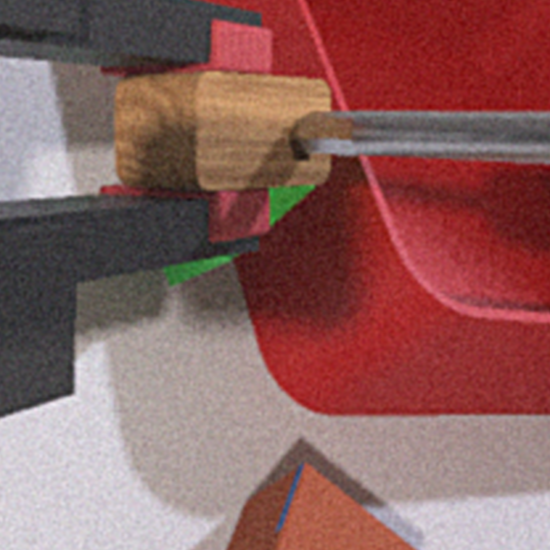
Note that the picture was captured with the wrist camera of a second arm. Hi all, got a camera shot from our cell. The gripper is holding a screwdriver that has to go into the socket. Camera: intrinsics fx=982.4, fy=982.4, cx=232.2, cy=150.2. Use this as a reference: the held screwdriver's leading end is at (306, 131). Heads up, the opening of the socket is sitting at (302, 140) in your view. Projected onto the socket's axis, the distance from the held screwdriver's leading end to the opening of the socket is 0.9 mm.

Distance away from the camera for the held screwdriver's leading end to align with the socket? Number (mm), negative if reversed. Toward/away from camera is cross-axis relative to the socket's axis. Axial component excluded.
0.0

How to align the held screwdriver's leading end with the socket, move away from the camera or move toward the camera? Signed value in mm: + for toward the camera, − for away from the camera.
0.0

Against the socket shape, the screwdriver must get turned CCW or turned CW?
CW

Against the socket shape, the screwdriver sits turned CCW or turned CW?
CCW

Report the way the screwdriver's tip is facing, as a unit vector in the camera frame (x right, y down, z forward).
[-0.77, -0.03, 0.64]

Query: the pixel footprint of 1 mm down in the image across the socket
6.6

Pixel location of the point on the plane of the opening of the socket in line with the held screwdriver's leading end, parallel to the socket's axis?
(302, 131)
